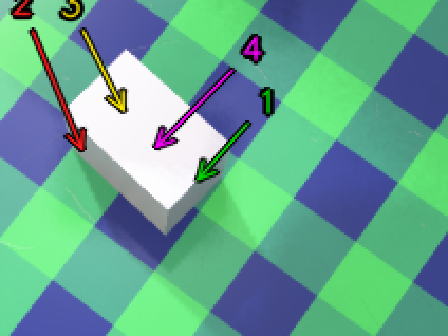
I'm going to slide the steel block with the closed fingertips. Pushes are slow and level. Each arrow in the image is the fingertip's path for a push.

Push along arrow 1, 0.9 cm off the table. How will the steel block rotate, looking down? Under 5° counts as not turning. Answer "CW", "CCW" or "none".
CW
